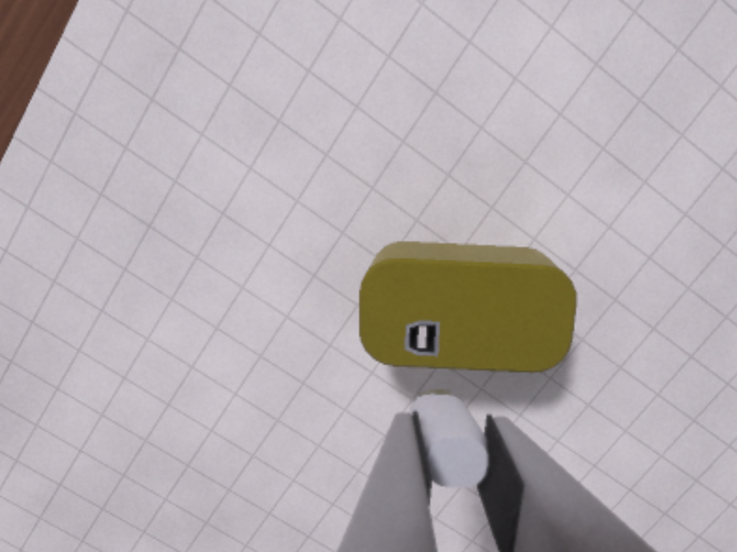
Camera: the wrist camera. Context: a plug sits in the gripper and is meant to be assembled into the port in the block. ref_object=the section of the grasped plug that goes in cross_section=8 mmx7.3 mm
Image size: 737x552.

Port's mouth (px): (422, 338)
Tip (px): (432, 405)
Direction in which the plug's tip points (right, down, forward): [-0.11, -0.15, 0.98]
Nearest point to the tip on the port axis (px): (419, 379)

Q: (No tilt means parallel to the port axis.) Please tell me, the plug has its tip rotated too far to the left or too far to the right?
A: Too far to the left.

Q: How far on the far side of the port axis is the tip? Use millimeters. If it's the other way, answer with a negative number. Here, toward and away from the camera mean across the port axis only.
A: 6

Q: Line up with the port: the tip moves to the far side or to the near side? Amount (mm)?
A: Near side, 6 mm

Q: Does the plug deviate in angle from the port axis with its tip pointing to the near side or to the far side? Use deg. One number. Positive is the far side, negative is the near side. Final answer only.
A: 9

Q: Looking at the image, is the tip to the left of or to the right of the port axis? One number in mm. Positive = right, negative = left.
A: 3

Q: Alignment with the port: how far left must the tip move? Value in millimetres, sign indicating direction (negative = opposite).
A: 3

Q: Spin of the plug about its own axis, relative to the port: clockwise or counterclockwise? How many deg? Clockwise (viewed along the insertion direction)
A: Clockwise, 3°
